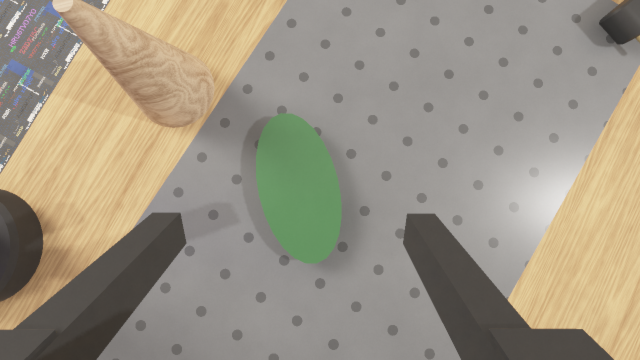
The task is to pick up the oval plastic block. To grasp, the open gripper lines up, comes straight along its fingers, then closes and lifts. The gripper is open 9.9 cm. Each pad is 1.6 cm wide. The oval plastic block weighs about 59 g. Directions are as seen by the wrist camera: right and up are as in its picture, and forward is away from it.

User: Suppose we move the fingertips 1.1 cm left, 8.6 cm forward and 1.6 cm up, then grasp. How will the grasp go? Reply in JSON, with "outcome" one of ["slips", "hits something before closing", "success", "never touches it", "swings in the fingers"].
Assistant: {"outcome": "success"}

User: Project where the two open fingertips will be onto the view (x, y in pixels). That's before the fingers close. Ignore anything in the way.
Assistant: (226, 187) and (355, 187)

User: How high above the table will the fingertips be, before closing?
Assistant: 0.8 cm

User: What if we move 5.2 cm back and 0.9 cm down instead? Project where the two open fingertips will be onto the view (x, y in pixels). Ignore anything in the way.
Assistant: (86, 296) and (464, 295)

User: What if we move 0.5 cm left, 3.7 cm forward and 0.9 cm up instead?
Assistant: (207, 200) and (376, 201)

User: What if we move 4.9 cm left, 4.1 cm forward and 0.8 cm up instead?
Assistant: (137, 201) and (302, 202)

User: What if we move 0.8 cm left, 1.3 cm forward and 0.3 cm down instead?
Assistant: (180, 229) and (379, 229)

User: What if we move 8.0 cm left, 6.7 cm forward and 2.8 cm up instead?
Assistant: (117, 170) and (260, 171)

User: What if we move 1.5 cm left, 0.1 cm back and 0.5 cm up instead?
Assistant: (150, 217) and (372, 217)

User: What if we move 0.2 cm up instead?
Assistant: (184, 222) and (404, 223)

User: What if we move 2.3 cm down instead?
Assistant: (184, 278) and (404, 278)
